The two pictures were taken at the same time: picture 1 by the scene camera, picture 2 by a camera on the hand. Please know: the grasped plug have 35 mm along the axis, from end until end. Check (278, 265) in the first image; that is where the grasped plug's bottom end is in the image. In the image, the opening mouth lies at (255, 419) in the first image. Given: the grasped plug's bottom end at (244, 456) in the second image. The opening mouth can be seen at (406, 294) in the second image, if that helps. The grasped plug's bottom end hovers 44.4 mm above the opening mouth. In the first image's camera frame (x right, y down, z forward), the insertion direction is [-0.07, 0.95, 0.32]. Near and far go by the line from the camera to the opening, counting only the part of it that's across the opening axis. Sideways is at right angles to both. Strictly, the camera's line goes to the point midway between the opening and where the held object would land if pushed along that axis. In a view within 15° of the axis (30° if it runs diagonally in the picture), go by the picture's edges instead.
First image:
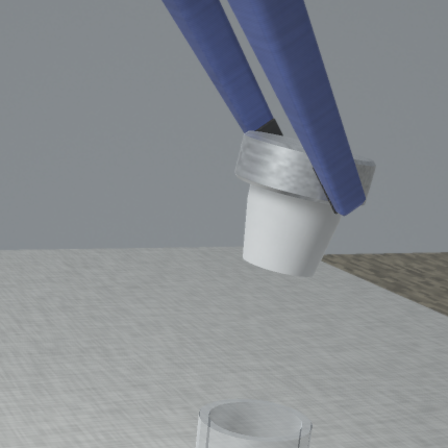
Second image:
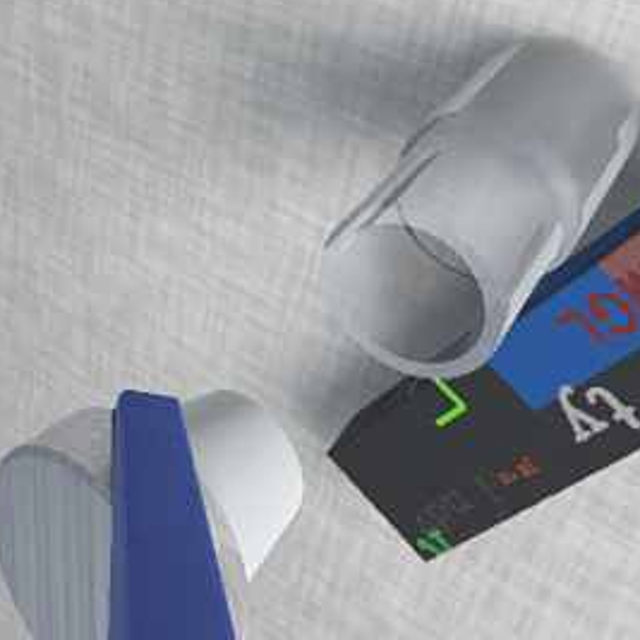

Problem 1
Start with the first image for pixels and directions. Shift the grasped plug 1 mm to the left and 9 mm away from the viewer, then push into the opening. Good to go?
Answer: No. That move goes the wrong way. Swing the grasped plug's tail end 8.3° to the left and 2.2° toward the viewer, pivoting on its leading end. Move the grasped plug 1 mm to the left and 9 mm toward the viewer. Then push it straight in.
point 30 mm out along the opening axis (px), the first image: (266, 321)
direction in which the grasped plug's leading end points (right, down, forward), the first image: [-0.22, 0.93, 0.30]
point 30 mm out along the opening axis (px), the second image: (331, 388)
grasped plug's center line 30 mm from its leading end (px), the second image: (103, 567)
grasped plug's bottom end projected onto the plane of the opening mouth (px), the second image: (367, 309)
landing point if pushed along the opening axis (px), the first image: (261, 408)
